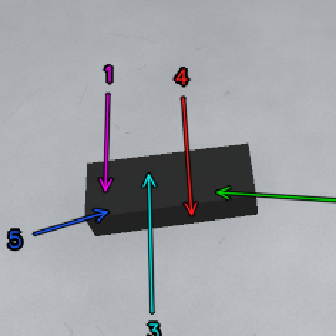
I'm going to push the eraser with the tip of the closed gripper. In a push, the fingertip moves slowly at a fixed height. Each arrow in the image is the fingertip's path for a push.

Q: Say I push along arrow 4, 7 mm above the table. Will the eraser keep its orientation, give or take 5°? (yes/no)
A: no

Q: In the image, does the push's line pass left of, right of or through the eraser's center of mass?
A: Right of it

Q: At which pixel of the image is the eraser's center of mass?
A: [173, 189]

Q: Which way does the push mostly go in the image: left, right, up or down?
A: down

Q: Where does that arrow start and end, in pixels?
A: From [183, 98] to [191, 214]
